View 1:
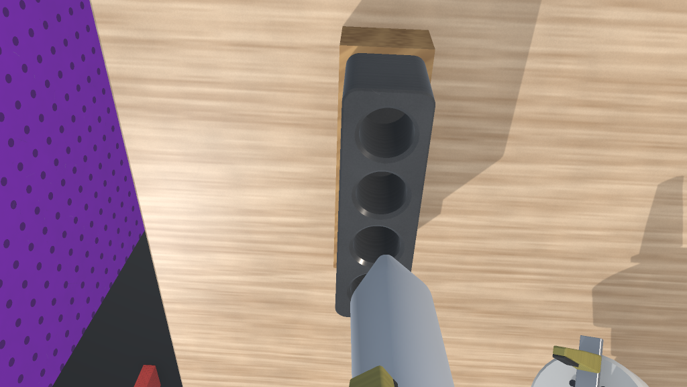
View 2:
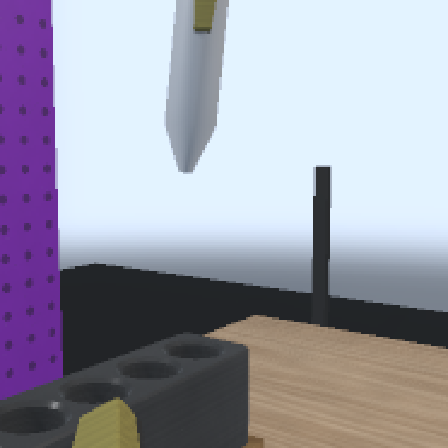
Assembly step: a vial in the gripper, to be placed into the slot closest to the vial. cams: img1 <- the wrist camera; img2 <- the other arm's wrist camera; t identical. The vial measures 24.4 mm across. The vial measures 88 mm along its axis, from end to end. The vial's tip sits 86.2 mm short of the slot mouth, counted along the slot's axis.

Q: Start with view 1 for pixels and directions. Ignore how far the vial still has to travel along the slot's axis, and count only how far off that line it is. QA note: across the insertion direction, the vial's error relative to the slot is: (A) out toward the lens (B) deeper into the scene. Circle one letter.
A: B

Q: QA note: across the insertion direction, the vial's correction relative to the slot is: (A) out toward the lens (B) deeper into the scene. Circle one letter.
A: A

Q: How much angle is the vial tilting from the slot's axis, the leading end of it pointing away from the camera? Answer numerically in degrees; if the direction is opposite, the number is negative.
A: 7

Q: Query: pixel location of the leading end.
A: (385, 262)

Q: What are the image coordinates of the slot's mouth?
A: (386, 135)

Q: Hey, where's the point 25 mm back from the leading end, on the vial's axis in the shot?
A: (392, 312)

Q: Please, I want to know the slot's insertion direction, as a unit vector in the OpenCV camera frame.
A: [0.04, -0.56, 0.83]

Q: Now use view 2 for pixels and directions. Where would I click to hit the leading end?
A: (185, 172)

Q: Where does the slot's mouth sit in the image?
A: (193, 349)

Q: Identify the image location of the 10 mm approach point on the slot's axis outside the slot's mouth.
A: (193, 329)

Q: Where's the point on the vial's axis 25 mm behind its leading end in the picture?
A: (190, 119)

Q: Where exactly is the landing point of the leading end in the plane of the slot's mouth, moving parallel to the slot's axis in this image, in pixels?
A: (186, 348)

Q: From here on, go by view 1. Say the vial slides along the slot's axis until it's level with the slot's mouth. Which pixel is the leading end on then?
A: (380, 139)
